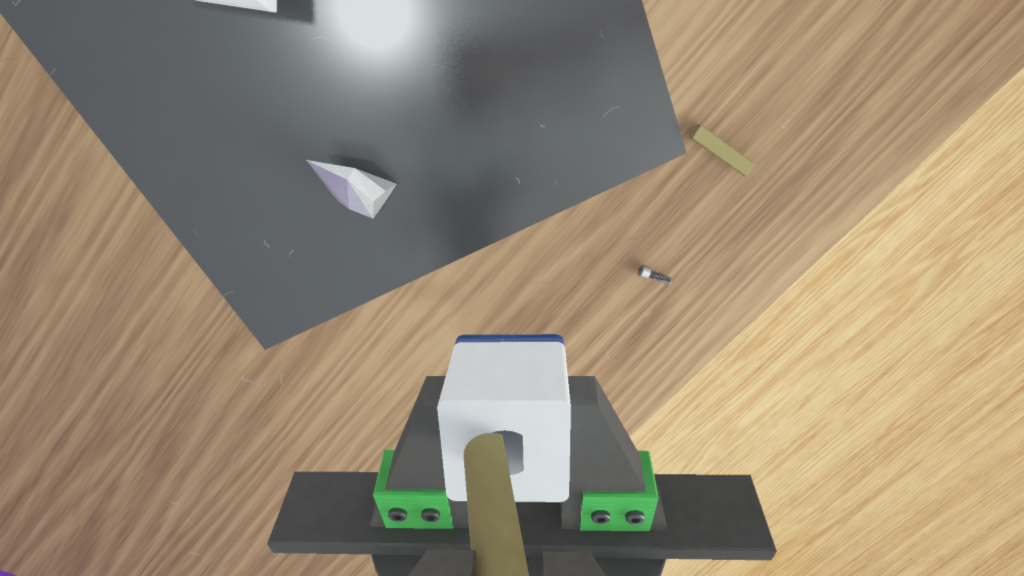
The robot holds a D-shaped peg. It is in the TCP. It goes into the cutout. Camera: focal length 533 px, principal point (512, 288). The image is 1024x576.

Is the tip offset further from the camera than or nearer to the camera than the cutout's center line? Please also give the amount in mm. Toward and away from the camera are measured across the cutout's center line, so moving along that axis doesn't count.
0.6 mm nearer
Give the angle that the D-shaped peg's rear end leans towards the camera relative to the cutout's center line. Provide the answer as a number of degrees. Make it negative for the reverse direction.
1
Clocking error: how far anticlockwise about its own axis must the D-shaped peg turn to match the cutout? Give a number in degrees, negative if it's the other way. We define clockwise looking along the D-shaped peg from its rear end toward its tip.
0
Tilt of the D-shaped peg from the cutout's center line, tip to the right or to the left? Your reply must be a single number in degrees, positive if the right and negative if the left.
-10
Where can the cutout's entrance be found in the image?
(505, 453)
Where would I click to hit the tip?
(488, 452)
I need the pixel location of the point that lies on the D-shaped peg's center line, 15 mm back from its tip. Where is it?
(498, 520)
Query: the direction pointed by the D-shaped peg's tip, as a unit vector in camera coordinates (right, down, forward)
[-0.14, -0.40, 0.91]
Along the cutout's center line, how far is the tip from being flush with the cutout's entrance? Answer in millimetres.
0.8 mm
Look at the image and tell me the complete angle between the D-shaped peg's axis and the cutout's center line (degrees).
10
